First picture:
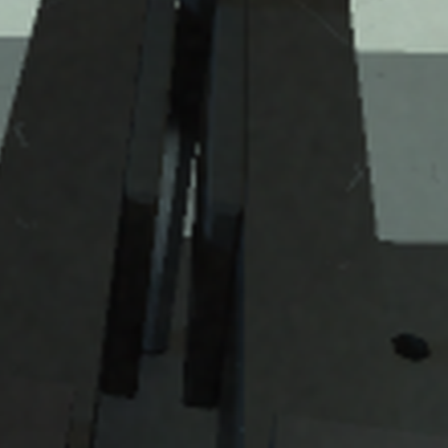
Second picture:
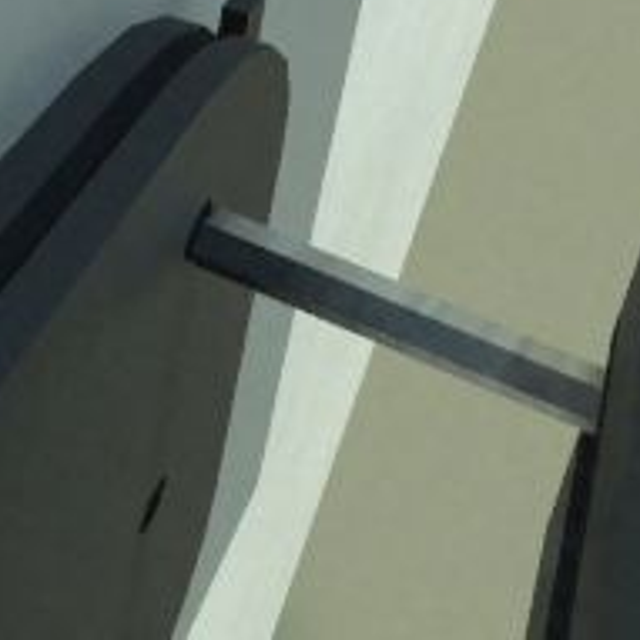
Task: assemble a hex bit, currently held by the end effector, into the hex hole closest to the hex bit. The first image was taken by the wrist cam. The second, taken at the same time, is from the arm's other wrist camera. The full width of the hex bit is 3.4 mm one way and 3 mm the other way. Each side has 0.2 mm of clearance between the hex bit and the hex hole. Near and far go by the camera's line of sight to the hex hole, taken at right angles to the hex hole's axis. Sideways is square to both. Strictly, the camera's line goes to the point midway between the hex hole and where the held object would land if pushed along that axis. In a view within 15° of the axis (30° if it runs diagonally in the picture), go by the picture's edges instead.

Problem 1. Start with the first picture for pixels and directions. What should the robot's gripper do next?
Swing the hex bit's rear end 11° to the far side, pivoting on its tip. Turn it 10° counterclockwise, as seen from its rear end. Then push it straight in.
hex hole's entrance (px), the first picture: (150, 341)
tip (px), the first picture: (152, 339)
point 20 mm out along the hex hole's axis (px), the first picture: (172, 157)
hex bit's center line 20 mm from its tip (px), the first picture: (173, 183)
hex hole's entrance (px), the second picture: (198, 230)
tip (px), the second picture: (204, 235)
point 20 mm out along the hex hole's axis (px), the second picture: (533, 320)
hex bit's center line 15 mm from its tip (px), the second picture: (440, 334)
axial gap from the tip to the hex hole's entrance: 0.4 mm
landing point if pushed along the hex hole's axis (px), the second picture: (197, 233)
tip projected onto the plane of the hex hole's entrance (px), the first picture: (151, 343)
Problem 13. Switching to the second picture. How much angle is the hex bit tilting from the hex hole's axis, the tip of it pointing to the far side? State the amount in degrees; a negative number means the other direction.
+9
